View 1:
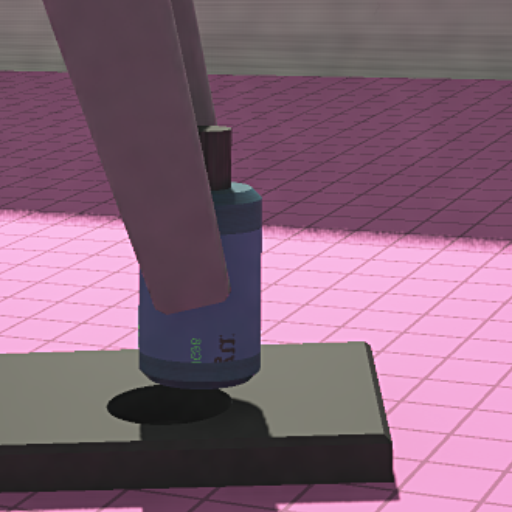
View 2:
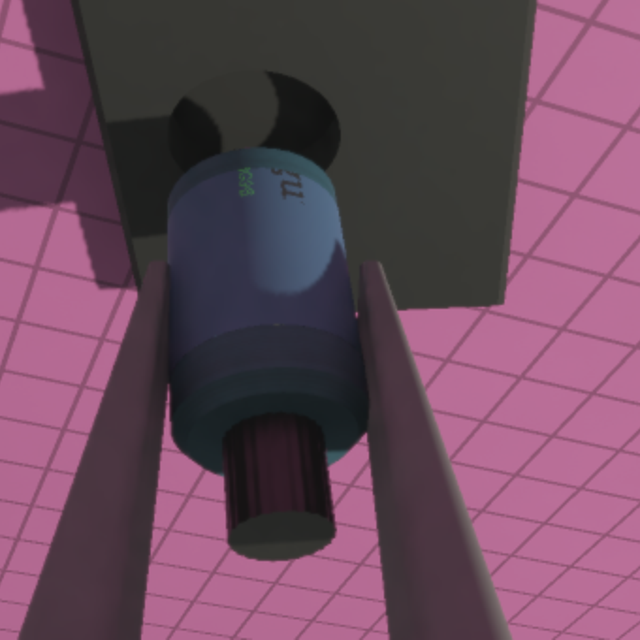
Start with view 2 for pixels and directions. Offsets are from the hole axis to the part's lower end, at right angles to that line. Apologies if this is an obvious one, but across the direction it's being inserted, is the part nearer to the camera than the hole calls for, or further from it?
further
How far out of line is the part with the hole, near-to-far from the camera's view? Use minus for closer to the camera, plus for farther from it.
+7 mm
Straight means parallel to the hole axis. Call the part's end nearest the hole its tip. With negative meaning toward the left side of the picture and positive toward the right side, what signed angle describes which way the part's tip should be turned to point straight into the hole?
+5°
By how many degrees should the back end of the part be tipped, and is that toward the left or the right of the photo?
5°, toward the left.
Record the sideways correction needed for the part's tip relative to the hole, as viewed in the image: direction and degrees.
Right, 5°
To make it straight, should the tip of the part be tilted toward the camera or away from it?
The tip should be tilted 3° away from the camera.
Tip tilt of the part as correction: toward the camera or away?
As correction, the tip should be tilted 3° away from the camera.
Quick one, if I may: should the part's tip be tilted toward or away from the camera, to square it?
Away
